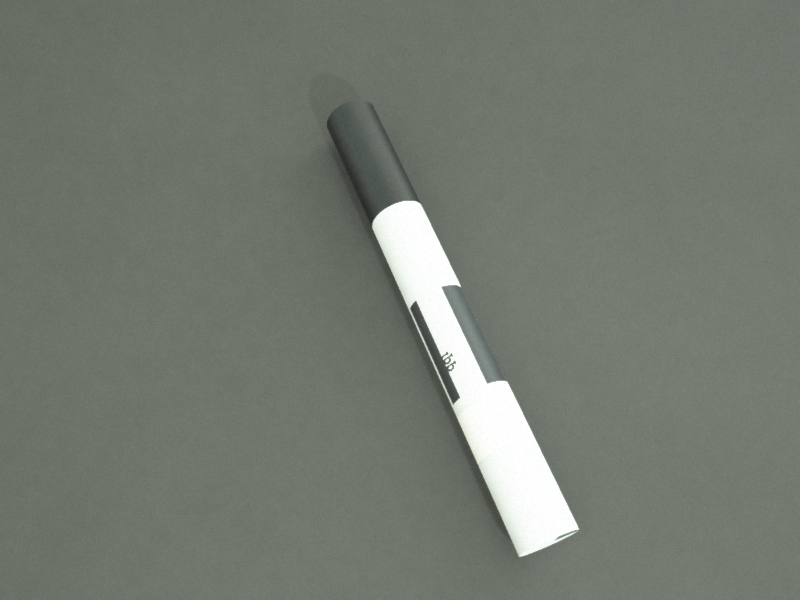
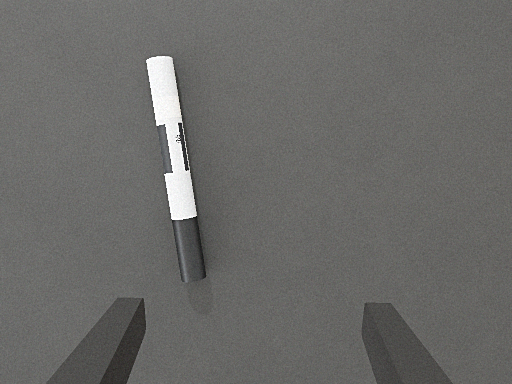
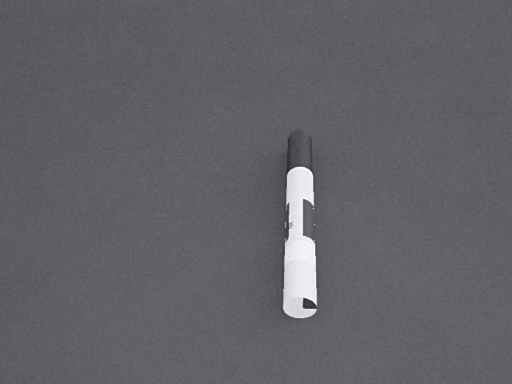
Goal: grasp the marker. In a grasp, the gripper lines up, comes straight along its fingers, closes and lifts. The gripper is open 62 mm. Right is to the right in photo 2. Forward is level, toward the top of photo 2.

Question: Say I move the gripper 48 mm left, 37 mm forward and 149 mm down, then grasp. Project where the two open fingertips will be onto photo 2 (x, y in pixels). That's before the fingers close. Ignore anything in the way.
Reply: [130, 170] and [228, 172]

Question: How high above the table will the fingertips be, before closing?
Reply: 9 mm

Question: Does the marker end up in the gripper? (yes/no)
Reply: yes

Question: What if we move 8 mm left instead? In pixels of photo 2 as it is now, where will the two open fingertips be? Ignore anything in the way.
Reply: [118, 312] and [336, 317]

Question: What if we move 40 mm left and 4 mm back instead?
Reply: [4, 326] and [221, 331]
